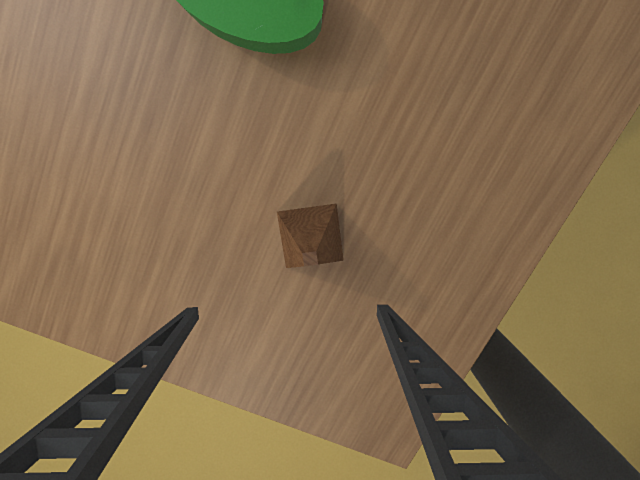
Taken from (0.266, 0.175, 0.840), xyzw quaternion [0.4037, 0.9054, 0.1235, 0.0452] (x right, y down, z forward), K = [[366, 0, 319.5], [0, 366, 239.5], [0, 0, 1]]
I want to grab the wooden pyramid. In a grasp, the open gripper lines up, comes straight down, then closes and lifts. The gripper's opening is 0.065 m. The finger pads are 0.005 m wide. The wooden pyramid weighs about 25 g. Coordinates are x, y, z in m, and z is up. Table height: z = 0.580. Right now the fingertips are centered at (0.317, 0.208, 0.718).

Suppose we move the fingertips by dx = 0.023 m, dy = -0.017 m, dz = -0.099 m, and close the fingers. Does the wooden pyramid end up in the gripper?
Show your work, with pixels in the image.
Open fingertips: (202, 249) and (305, 248)
Their height above the table: 0.038 m
Way in: a finger hits the wooden pyramid at (309, 258).
Answer: No.

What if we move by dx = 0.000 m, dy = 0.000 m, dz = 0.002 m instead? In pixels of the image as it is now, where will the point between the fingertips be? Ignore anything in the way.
(287, 313)

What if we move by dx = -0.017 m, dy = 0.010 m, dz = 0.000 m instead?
(338, 296)
